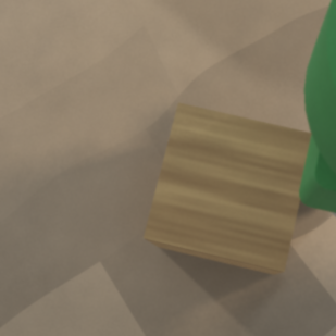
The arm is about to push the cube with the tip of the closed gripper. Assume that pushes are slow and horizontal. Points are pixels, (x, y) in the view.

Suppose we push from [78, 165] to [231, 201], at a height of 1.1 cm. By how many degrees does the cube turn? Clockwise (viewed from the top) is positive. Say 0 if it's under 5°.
0
